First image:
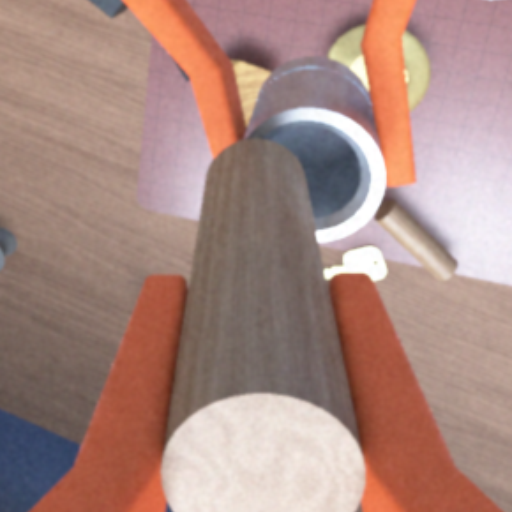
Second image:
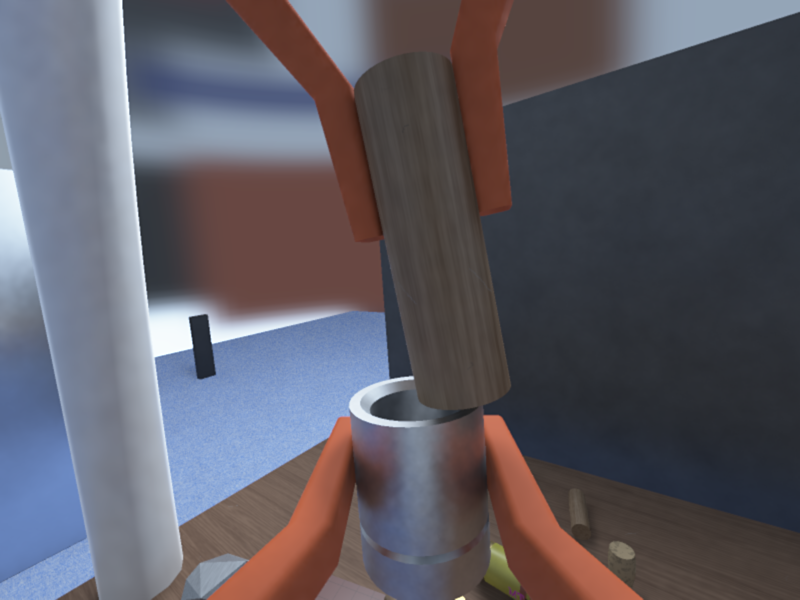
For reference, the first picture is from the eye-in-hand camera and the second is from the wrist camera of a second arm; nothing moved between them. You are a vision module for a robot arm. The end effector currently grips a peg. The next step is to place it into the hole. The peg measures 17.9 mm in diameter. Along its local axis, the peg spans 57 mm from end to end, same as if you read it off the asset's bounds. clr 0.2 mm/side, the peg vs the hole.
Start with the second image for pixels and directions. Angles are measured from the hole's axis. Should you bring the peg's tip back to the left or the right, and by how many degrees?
The left, 8°
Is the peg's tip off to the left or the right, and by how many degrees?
The right, 8°
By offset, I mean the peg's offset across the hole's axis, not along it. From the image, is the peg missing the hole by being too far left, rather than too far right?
No
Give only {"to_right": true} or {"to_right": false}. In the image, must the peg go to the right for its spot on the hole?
{"to_right": false}
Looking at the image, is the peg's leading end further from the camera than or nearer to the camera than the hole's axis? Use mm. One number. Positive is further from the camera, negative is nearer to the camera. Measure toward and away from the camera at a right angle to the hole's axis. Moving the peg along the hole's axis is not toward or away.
-0.2
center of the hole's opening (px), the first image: [308, 177]
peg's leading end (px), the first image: [255, 185]
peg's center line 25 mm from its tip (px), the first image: [257, 266]
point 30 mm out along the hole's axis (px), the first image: [301, 284]
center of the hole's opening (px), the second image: [415, 396]
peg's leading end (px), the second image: [463, 389]
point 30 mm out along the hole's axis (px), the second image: [404, 244]
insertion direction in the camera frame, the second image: [0.07, 0.99, 0.09]
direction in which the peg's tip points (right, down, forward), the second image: [0.20, 0.97, 0.10]
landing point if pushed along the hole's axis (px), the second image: [463, 395]
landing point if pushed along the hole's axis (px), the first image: [256, 182]
